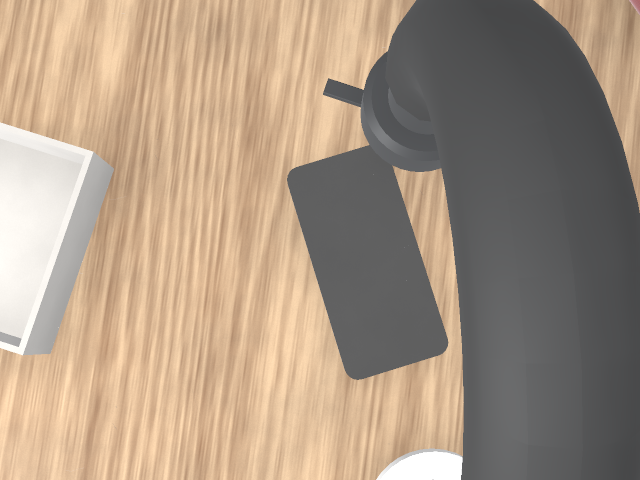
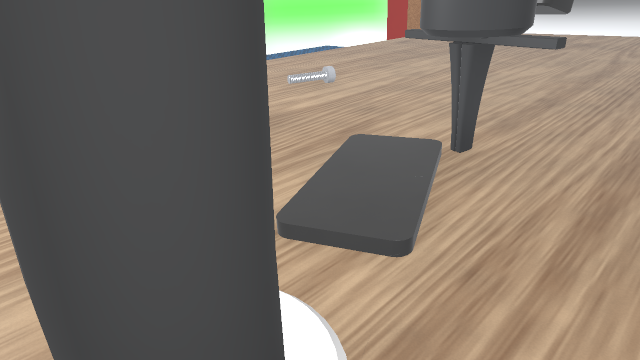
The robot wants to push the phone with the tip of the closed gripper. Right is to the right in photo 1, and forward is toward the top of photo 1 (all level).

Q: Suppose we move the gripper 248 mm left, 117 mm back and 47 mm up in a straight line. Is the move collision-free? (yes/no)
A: no
